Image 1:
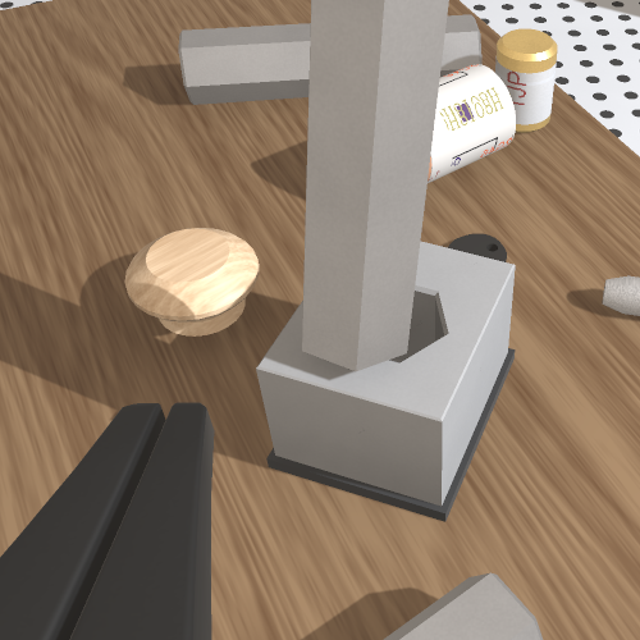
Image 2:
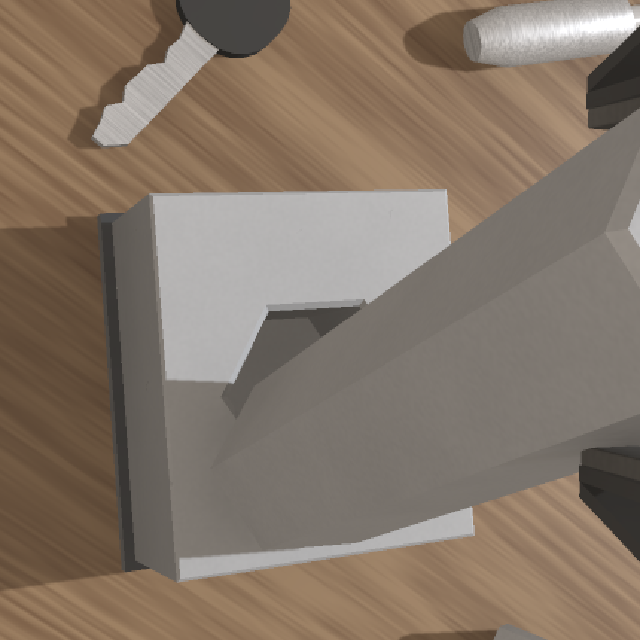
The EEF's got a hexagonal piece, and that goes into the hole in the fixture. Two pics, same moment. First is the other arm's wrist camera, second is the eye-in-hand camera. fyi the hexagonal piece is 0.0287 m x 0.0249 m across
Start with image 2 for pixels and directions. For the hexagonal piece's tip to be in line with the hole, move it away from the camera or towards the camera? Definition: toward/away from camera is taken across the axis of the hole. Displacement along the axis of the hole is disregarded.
away
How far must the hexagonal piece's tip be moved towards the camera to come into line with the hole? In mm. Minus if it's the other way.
-3
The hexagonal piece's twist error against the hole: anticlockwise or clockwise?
The twist error is clockwise.
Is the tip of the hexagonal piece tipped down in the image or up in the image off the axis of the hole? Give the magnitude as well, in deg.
down, 11°
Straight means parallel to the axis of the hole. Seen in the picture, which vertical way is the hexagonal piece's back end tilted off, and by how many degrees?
Up, 11°
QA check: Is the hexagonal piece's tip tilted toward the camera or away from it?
The tip is tilted 2° toward the camera.
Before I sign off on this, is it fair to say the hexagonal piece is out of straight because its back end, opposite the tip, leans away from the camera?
Yes
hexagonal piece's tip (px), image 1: (353, 337)
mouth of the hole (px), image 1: (390, 318)
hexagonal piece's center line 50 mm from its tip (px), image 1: (367, 152)
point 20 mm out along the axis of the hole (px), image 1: (387, 259)
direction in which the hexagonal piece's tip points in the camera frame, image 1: [-0.15, 0.78, 0.61]
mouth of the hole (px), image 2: (322, 387)
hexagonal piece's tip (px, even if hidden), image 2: (302, 466)
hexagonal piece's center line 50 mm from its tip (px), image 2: (429, 403)
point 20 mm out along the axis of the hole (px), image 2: (363, 385)
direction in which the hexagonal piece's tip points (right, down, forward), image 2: [-0.52, 0.26, 0.81]
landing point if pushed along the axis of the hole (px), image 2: (298, 465)
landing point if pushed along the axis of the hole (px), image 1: (354, 344)
